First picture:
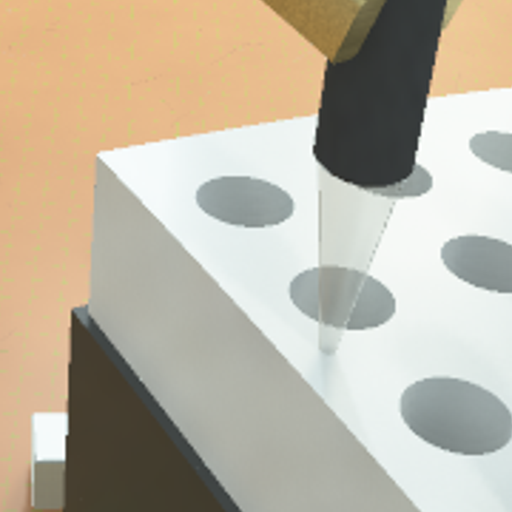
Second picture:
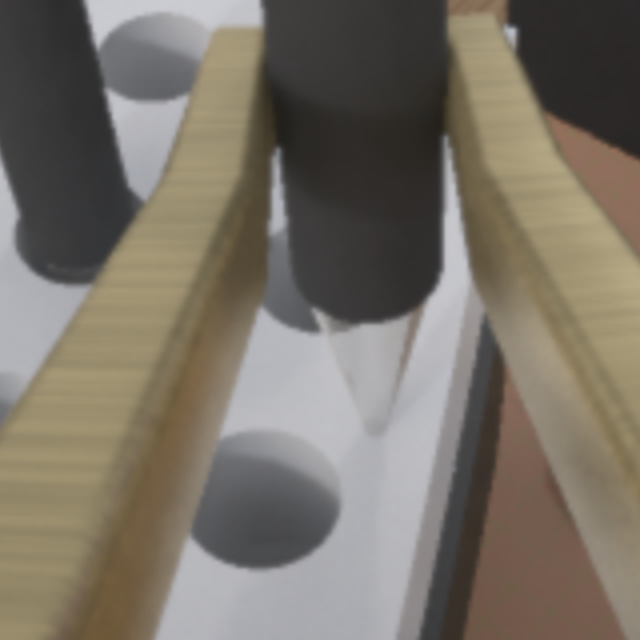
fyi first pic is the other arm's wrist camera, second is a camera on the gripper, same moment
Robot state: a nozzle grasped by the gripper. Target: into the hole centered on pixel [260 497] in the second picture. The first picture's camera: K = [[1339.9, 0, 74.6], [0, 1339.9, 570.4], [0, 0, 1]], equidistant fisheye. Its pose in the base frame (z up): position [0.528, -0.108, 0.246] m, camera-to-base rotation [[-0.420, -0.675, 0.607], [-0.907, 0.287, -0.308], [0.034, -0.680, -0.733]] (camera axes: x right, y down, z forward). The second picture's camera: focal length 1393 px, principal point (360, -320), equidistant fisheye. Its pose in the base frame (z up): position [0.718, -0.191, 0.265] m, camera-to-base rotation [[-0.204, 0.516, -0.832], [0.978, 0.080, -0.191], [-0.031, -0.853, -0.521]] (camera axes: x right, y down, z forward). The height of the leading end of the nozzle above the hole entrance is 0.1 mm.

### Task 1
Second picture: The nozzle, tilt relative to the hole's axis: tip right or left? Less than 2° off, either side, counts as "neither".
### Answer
neither
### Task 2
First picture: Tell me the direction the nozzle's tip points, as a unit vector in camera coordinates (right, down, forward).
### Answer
[-0.03, 0.68, 0.73]
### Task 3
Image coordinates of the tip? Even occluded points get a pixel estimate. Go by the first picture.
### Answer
(327, 349)
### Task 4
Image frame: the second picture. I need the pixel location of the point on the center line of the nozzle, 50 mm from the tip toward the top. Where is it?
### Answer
(361, 133)
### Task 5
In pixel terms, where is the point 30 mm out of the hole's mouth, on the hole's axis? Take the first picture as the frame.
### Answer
(374, 125)
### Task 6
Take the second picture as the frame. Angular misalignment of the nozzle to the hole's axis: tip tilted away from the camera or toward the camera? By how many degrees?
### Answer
0.0°
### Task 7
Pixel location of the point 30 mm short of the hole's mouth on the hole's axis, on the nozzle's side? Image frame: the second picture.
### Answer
(230, 354)
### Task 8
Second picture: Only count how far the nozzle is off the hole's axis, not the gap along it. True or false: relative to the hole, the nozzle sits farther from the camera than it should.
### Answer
True
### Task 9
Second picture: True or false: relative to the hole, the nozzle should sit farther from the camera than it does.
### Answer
False
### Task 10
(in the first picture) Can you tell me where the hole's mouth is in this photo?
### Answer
(342, 297)
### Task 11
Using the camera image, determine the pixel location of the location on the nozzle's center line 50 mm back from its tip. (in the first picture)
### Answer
(385, 34)
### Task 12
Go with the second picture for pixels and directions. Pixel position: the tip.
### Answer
(375, 427)
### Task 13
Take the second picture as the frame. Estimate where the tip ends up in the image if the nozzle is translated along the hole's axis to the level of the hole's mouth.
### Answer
(375, 428)
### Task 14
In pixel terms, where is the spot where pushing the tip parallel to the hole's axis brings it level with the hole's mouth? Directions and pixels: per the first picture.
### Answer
(327, 350)
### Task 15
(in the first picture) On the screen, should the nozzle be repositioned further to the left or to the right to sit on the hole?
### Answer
It should be repositioned further to the right.
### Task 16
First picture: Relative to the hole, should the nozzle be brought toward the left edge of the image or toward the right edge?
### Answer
It should be brought toward the right edge.
